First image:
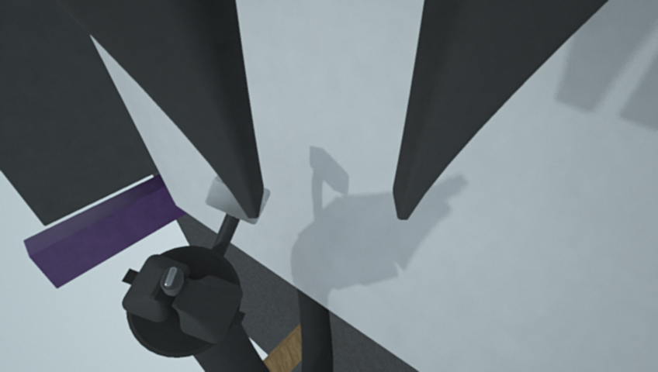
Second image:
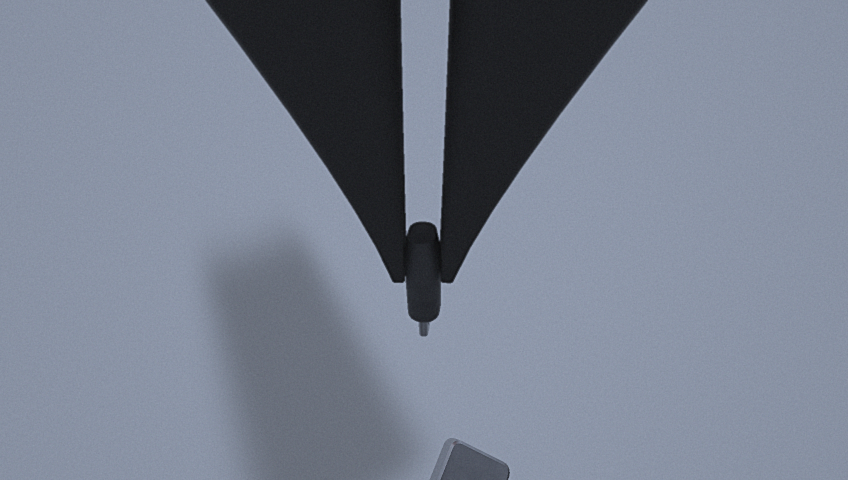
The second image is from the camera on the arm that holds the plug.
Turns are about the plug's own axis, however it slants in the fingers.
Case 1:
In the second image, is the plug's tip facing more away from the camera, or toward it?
Away
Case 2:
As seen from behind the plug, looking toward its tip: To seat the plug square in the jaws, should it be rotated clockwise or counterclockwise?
Counterclockwise
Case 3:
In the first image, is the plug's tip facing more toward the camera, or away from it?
Toward
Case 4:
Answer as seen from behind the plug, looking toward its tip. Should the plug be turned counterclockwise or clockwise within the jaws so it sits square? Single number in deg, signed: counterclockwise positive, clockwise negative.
9
